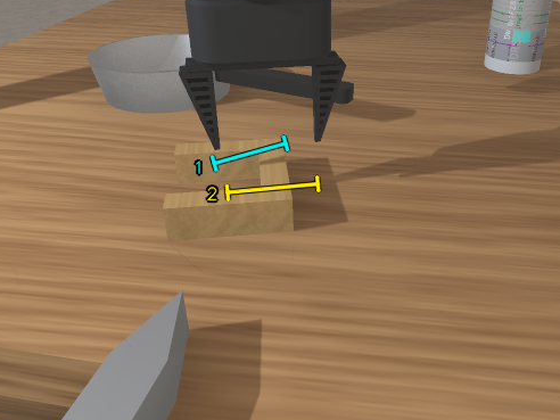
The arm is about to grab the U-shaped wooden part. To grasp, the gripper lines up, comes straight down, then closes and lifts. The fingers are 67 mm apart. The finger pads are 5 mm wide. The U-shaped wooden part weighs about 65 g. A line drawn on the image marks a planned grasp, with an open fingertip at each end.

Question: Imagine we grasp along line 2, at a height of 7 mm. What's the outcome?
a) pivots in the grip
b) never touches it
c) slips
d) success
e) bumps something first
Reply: d
